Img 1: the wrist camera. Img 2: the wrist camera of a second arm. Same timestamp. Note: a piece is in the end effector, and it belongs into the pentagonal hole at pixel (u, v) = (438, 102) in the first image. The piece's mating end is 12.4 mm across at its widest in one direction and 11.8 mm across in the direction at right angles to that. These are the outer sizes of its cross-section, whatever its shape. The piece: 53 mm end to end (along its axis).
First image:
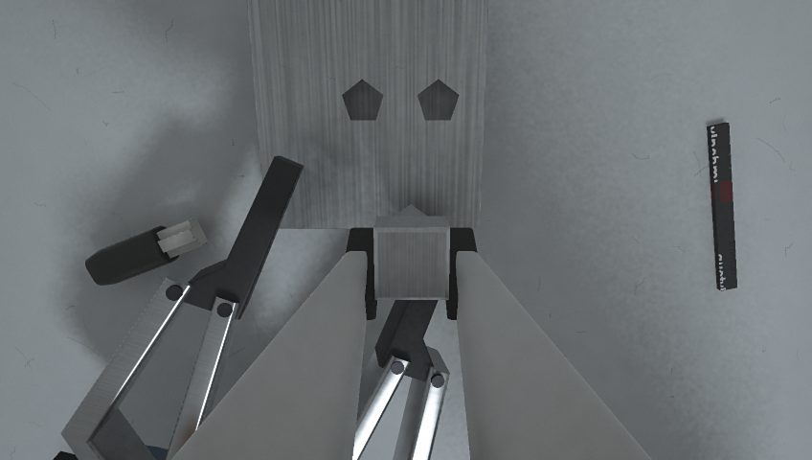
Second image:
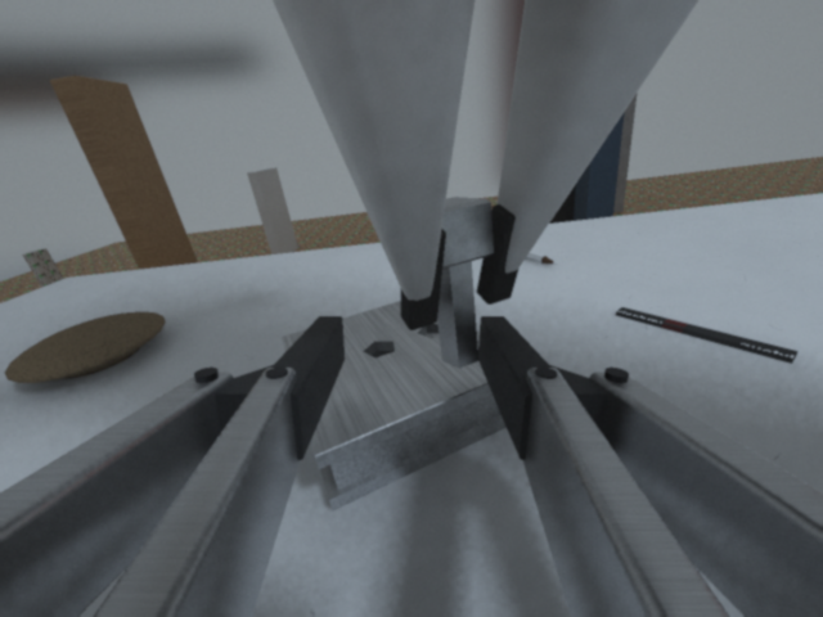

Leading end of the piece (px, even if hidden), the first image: (410, 222)
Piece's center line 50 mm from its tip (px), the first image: (411, 262)
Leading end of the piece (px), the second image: (460, 358)
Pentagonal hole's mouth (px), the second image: (433, 330)
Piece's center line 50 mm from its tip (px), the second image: (446, 211)
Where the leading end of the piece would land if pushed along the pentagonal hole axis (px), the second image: (462, 382)
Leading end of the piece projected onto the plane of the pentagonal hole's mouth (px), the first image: (410, 215)
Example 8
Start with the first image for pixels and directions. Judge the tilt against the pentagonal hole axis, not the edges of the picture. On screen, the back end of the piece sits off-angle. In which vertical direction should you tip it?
Down
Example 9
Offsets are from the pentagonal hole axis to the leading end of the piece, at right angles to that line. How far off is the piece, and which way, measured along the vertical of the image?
40.6 mm toward the bottom
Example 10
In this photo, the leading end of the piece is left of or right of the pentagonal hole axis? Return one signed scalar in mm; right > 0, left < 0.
-9.5
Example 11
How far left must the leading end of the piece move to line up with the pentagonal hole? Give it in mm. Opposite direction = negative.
-9.5
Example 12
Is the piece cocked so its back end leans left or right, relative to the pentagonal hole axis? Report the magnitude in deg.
Right, 1 deg
